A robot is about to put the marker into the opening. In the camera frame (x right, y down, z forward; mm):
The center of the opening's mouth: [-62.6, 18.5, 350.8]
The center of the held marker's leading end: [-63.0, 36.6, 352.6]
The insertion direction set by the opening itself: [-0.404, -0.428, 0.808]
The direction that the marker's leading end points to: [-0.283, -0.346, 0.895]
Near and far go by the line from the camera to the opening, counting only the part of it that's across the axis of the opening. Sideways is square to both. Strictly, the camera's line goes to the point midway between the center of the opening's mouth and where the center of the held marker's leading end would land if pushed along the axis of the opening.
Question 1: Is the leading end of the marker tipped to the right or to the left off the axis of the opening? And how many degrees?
Right, 5°
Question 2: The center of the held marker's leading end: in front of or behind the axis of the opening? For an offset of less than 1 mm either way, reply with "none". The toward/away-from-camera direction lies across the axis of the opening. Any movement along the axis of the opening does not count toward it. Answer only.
Behind
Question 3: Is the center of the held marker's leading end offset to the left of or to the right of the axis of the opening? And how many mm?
Left, 8.3 mm
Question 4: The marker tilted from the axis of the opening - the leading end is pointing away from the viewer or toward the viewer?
Away
